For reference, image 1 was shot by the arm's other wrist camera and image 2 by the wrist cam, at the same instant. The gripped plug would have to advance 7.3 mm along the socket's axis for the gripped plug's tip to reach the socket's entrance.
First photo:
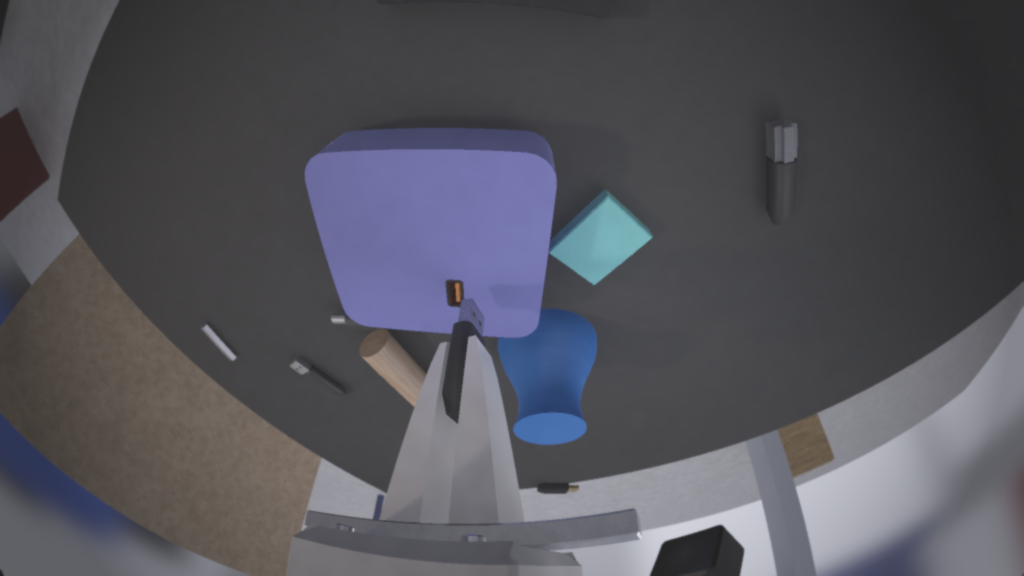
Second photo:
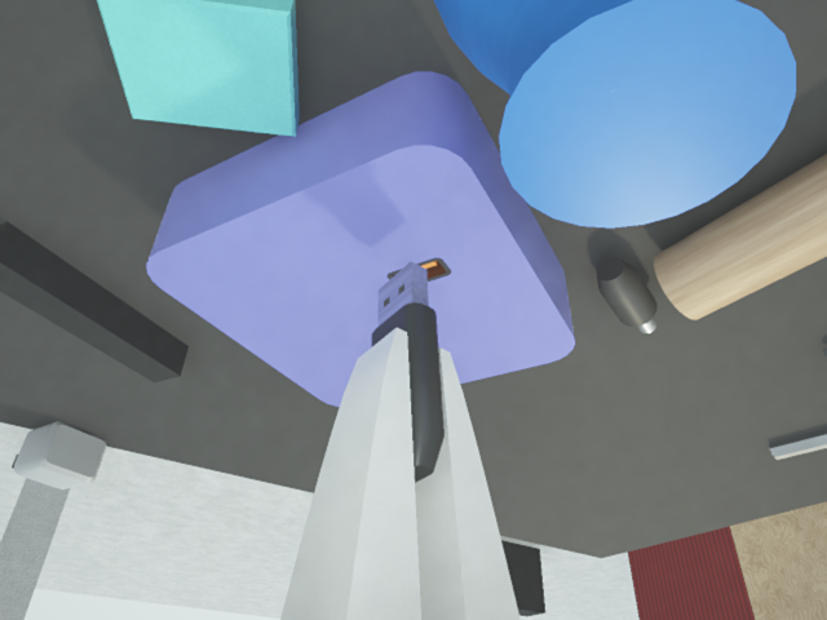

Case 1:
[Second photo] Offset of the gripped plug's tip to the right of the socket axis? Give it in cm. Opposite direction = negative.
-0.4

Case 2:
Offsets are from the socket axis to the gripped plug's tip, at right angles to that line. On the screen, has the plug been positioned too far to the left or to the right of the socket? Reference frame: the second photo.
It has been positioned too far to the left.
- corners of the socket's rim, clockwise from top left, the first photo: [448, 281], [460, 282], [462, 305], [450, 304]
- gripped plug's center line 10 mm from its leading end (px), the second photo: [403, 315]
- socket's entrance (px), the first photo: [455, 293]
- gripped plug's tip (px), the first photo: [473, 308]
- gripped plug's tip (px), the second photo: [402, 279]
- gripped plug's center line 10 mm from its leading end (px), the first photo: [470, 329]
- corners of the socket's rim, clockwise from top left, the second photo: [391, 275], [437, 260], [447, 272], [401, 287]

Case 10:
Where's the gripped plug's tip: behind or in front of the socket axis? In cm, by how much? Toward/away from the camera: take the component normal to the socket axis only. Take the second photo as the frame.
0.7 cm in front

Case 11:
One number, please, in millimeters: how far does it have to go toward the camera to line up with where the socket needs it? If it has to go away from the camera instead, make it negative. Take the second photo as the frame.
-7 mm

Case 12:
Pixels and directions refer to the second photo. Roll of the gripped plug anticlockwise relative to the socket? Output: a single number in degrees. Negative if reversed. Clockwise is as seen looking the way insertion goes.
23.1

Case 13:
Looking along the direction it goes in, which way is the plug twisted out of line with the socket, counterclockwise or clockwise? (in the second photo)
It's twisted 23.1° counterclockwise out of line.
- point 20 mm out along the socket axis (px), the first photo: [446, 331]
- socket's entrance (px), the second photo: [419, 274]
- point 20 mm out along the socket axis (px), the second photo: [417, 346]
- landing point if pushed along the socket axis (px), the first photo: [475, 295]

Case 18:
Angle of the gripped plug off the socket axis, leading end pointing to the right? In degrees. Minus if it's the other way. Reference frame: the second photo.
-3.0

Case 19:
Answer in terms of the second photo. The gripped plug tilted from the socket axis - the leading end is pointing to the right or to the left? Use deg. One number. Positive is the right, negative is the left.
-3.0
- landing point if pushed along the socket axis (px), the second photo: [403, 253]
